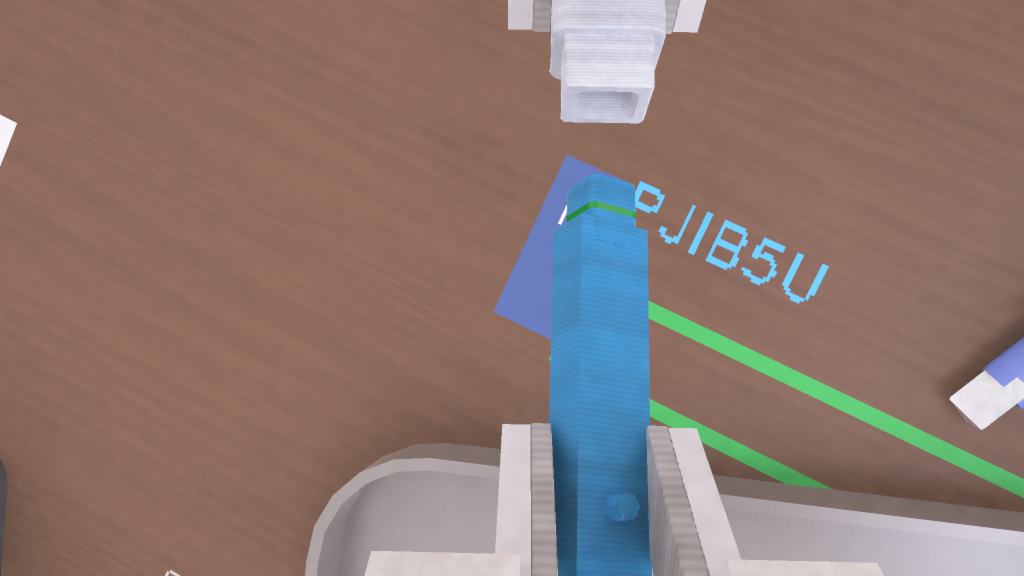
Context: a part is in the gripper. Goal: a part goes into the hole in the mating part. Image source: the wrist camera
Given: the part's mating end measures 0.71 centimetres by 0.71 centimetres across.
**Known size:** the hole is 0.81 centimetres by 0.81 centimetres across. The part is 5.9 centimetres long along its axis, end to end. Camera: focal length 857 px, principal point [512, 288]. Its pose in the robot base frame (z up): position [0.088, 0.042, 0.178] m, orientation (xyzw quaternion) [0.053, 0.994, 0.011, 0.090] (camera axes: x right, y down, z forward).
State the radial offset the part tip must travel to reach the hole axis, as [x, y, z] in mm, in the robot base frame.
[-1.0, -1.0, 4.1]

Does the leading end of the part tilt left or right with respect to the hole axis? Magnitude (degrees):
0°

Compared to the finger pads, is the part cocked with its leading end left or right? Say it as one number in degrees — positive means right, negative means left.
1

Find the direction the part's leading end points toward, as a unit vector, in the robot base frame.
[-0.08, -0.93, -0.36]

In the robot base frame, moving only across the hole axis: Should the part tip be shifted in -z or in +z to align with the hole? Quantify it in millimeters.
4.1 mm +z

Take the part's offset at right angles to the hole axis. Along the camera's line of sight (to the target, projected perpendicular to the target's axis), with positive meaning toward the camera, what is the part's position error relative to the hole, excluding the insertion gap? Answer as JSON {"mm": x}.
{"mm": -4.3}

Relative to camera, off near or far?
Far

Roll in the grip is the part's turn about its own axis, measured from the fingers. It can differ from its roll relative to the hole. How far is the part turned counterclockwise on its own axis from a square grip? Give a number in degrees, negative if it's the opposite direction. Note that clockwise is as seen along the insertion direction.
-29

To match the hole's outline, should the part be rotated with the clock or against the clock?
against

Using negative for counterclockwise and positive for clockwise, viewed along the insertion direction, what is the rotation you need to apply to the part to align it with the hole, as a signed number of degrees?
-29°

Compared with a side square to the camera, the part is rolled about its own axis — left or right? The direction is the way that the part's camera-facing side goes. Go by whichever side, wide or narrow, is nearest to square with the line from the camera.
right

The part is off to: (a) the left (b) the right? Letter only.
a

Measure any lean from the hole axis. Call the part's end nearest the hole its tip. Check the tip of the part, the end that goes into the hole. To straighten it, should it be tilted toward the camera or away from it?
Toward the camera

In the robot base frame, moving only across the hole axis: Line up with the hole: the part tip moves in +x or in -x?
-x

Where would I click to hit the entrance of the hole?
[605, 105]

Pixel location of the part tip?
[600, 188]

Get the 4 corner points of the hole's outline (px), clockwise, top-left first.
[576, 91], [640, 92], [632, 119], [572, 118]

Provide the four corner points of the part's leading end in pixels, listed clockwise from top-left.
[563, 191], [593, 171], [638, 184], [607, 203]

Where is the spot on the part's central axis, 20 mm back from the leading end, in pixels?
[599, 333]

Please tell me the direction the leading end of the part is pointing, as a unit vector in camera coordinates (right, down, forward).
[0.04, -0.95, 0.32]

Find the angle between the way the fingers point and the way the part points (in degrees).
49

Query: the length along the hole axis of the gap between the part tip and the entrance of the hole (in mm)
9.8

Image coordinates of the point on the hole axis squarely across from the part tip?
[605, 176]
